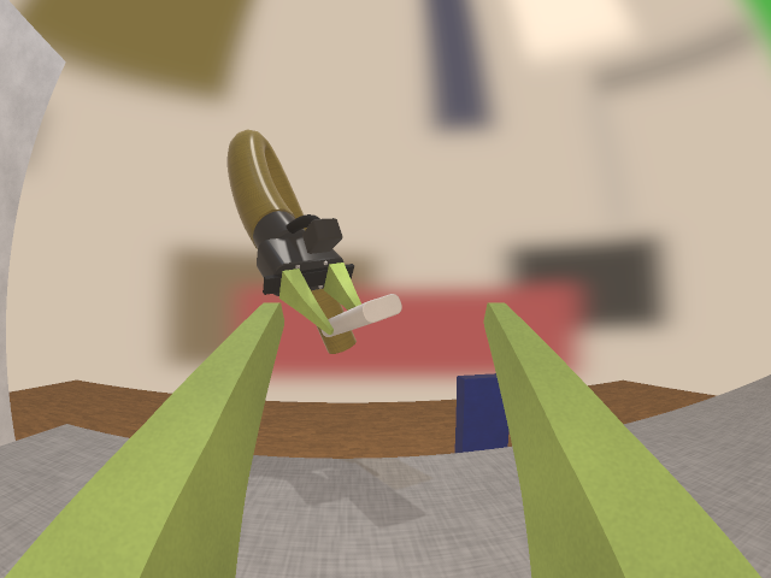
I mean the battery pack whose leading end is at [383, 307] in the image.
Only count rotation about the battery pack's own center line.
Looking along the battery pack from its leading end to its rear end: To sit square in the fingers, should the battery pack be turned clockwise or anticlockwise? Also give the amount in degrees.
clockwise, 4°

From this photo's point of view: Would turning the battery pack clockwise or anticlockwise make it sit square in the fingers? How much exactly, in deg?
clockwise, 4°
